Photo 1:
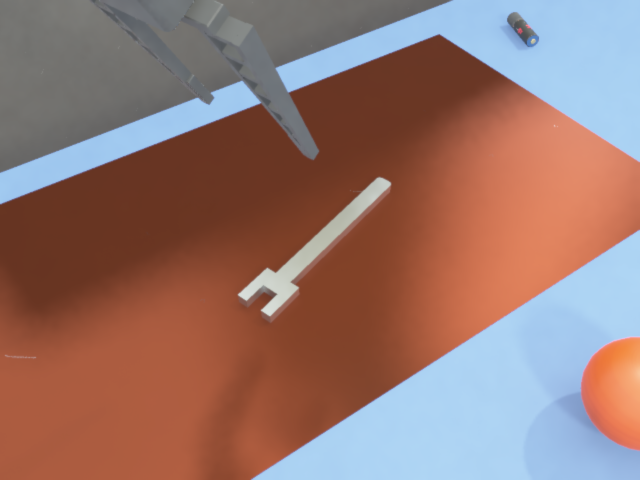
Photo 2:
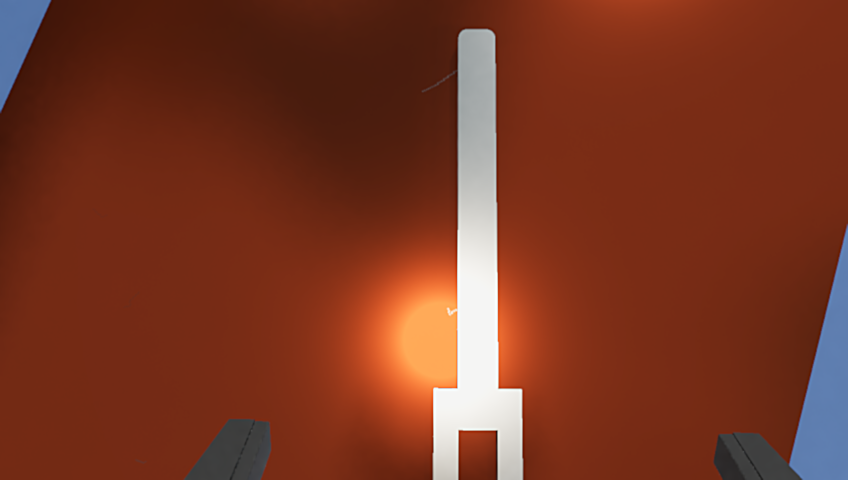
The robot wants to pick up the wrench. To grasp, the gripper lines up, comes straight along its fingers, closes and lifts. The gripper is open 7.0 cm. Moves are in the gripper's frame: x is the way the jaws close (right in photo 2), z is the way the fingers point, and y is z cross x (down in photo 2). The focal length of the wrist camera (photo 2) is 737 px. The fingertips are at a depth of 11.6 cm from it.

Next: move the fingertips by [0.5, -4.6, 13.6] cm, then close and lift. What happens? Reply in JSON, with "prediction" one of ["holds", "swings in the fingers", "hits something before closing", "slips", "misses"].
{"prediction": "misses"}

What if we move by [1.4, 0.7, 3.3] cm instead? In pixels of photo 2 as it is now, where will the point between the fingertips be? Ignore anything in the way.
[550, 373]

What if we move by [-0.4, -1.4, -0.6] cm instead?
[470, 383]

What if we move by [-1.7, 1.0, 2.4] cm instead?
[395, 407]
